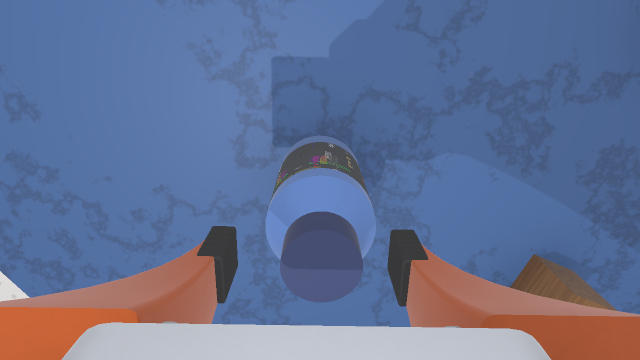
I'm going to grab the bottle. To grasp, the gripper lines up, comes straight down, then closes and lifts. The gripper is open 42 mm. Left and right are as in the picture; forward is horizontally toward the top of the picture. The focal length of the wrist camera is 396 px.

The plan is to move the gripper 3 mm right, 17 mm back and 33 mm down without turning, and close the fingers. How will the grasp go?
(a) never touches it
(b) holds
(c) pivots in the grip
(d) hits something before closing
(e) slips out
b
